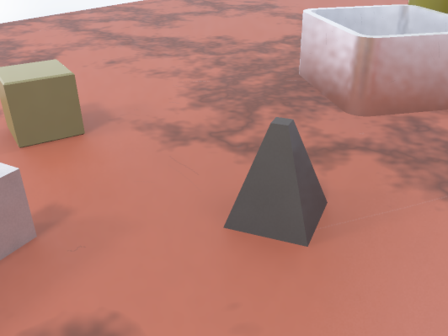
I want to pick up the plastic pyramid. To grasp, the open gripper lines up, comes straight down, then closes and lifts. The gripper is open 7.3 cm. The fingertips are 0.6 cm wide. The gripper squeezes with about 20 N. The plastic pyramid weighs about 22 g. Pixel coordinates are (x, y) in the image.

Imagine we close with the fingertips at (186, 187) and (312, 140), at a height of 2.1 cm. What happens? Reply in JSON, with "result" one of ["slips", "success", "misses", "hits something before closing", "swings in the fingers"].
{"result": "slips"}
